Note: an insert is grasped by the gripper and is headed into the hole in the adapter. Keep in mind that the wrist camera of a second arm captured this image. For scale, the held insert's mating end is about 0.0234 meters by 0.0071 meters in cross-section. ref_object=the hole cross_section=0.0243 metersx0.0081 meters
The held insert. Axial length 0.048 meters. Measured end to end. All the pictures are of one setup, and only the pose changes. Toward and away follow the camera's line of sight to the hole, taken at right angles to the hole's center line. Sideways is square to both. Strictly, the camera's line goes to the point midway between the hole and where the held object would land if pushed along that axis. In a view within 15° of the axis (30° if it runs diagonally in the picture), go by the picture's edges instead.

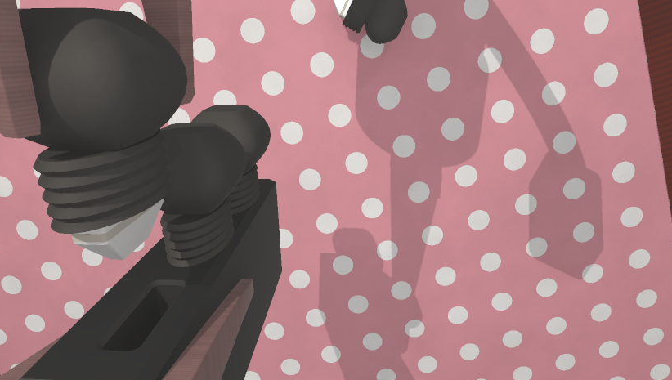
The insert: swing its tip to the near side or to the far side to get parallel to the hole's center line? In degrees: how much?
0 degrees
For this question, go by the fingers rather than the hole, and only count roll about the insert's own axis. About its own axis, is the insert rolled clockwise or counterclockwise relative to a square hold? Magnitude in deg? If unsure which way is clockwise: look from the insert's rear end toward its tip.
Counterclockwise, 17 degrees
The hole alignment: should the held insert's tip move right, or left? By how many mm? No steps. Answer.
0 mm
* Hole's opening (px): (146, 310)

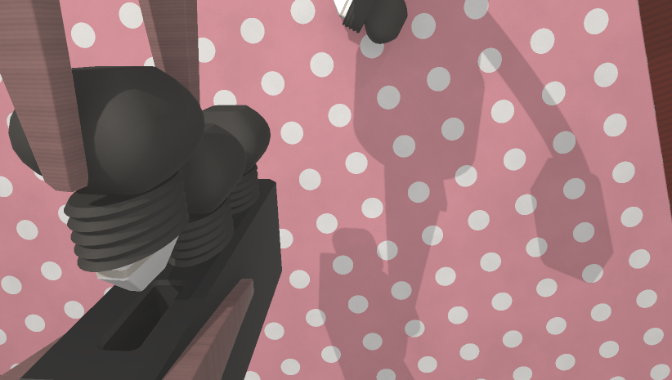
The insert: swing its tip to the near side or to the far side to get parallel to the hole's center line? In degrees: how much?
0 degrees
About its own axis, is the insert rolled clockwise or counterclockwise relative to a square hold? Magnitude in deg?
Counterclockwise, 8 degrees
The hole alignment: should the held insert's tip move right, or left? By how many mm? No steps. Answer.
Left, 2 mm
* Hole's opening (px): (146, 310)

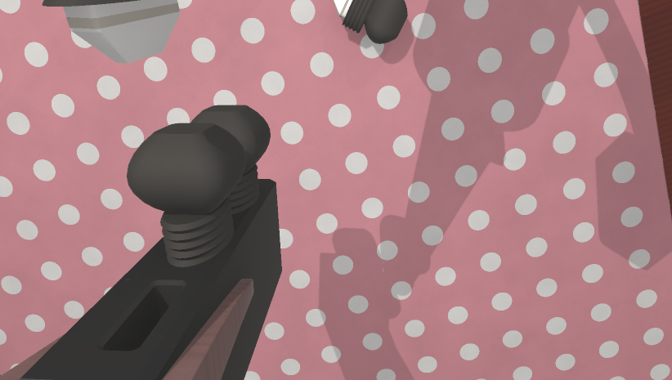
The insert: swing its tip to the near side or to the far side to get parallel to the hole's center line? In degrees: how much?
Near side, 9 degrees
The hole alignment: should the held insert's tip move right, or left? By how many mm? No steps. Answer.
Left, 9 mm
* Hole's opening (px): (146, 310)

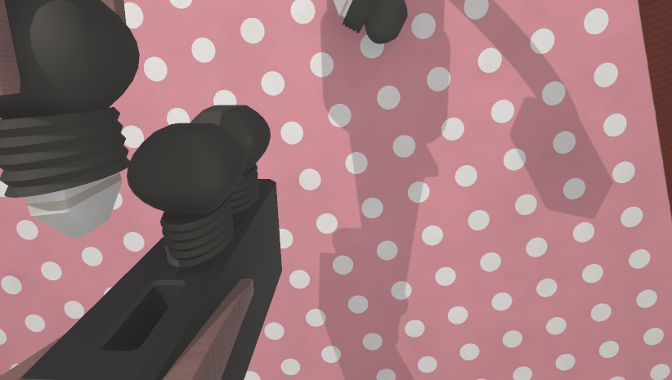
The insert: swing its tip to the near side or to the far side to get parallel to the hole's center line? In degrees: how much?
Far side, 7 degrees
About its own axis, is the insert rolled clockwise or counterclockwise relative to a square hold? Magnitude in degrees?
Counterclockwise, 6 degrees
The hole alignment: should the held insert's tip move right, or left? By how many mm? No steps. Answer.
Right, 7 mm
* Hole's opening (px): (146, 310)

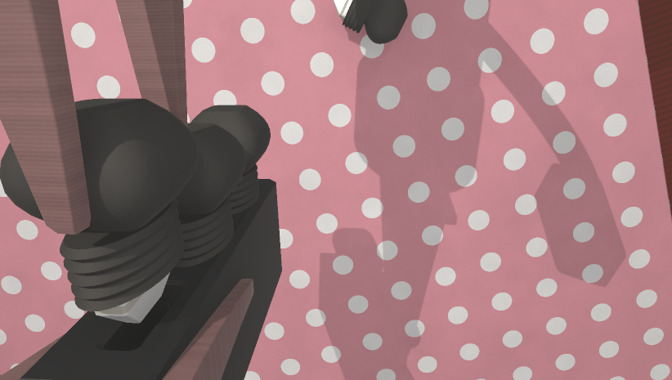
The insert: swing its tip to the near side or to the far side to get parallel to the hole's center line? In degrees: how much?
0 degrees
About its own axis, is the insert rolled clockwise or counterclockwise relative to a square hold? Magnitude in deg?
Counterclockwise, 5 degrees
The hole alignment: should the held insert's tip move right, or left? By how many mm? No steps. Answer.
0 mm
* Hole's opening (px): (146, 310)

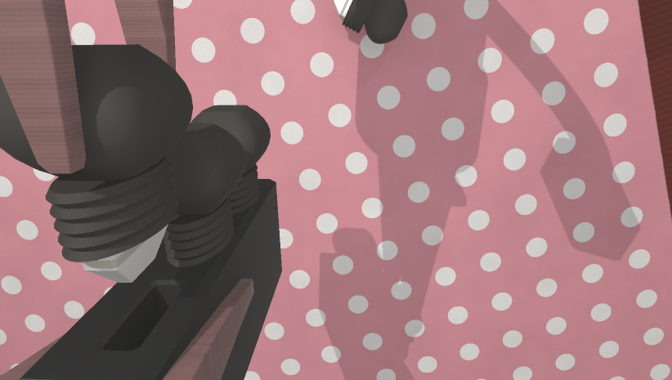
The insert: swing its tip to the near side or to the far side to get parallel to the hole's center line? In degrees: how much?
0 degrees
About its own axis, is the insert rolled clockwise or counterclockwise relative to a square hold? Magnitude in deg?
0 degrees
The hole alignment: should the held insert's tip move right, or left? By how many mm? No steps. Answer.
0 mm
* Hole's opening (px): (146, 310)
